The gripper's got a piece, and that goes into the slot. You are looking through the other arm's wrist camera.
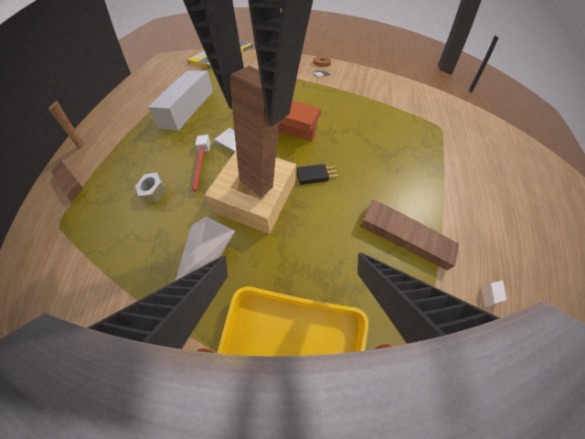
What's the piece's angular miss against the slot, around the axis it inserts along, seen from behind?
17 degrees clockwise

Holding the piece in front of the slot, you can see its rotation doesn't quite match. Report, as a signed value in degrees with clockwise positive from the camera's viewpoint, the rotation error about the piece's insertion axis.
+17 degrees

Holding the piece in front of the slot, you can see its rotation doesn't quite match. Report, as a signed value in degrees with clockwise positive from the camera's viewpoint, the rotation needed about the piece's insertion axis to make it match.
-17 degrees

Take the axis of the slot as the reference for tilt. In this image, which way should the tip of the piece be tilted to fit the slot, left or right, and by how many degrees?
Right, 5 degrees

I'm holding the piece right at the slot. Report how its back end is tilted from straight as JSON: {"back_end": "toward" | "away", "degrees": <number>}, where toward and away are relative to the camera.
{"back_end": "toward", "degrees": 4}

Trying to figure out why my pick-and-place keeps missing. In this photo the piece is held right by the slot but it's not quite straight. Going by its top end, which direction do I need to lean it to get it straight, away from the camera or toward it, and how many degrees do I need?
Away from the camera, 4°

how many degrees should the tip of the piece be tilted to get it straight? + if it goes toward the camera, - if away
+4°

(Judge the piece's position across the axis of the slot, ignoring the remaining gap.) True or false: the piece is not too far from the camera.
True

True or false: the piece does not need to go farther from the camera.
False

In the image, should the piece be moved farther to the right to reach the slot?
No
